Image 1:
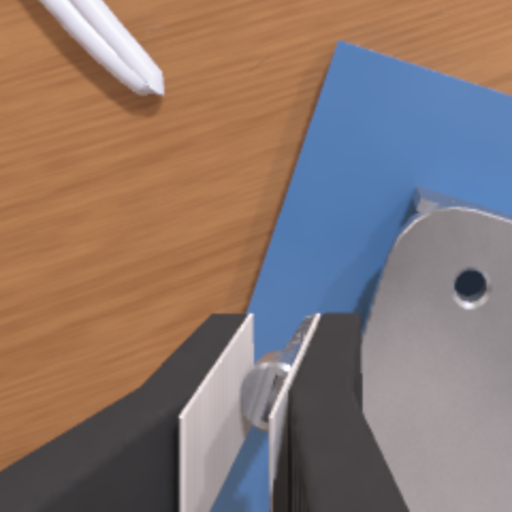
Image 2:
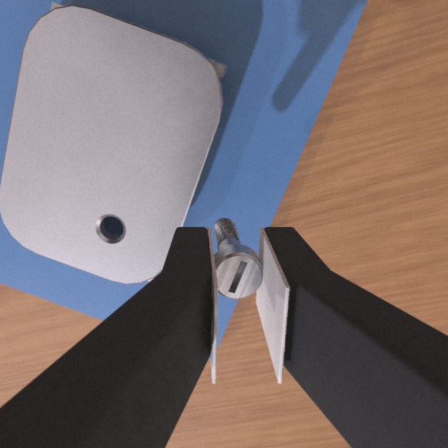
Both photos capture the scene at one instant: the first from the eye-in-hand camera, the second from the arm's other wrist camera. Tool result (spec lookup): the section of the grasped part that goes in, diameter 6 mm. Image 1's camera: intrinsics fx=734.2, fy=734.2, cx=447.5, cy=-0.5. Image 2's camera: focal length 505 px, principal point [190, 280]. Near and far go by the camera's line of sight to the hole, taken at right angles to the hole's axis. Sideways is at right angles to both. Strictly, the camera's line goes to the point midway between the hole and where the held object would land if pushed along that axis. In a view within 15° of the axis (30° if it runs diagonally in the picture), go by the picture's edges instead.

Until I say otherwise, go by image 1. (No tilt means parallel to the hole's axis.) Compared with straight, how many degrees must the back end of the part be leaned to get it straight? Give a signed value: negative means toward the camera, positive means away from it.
+3°
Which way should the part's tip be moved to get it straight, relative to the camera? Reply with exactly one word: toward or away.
toward
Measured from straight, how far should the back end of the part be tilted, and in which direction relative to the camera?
3°, away from the camera
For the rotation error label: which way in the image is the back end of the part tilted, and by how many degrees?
Left, 9°
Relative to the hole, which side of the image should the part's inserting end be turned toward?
Left
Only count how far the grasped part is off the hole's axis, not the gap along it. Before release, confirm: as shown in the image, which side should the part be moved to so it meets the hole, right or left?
Right
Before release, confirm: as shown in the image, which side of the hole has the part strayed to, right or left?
Left
